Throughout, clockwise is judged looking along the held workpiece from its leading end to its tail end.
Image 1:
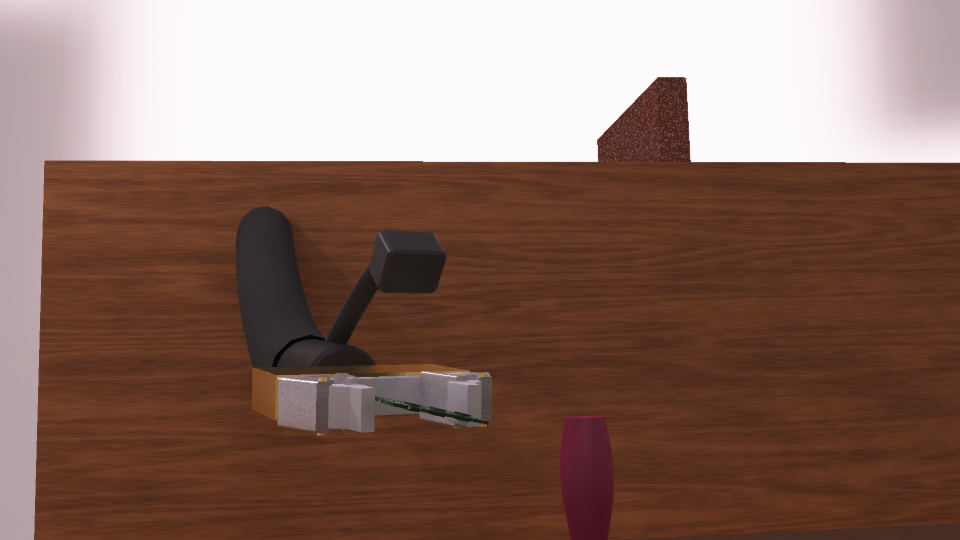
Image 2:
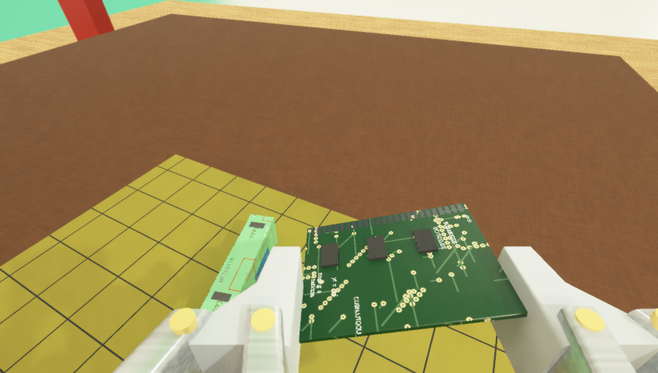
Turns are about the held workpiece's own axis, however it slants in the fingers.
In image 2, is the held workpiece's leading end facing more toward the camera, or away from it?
away

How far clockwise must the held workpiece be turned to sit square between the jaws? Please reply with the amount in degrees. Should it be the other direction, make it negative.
-12.2
